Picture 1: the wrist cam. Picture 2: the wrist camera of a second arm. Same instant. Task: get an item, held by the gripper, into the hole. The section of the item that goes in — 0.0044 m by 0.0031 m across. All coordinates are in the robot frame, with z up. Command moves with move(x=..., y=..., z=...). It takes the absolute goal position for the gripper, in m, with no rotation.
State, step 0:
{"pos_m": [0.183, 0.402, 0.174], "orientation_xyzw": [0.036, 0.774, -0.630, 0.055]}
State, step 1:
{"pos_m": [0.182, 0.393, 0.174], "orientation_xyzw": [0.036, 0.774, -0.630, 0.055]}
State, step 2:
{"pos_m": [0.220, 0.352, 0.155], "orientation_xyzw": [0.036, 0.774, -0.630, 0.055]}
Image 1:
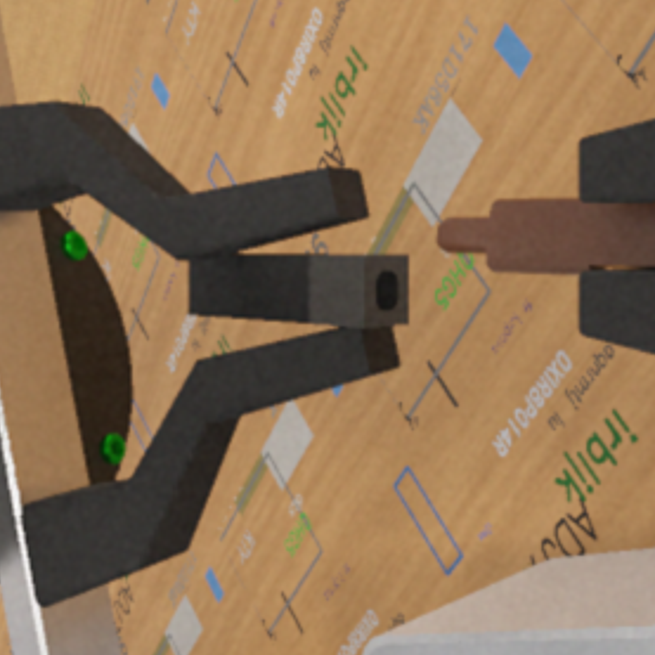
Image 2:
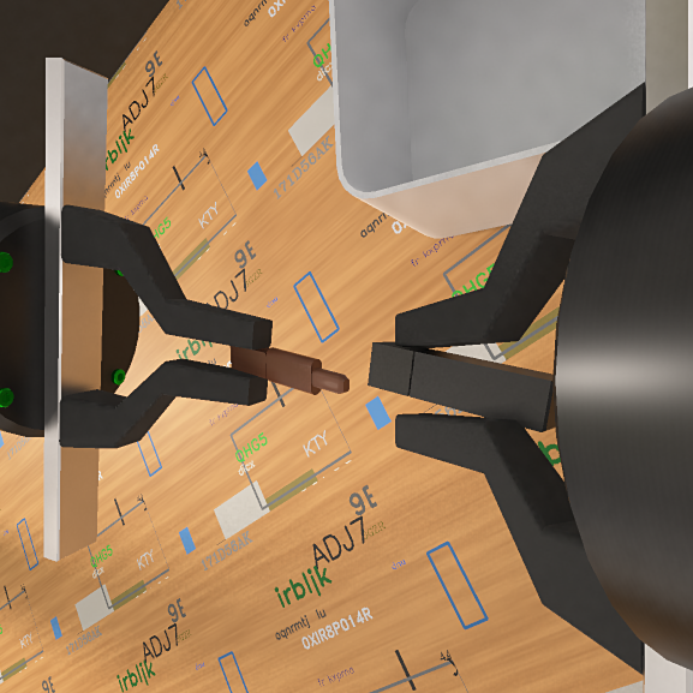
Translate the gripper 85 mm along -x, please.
move(x=0.135, y=0.352, z=0.155)
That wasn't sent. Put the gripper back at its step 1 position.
move(x=0.182, y=0.393, z=0.174)
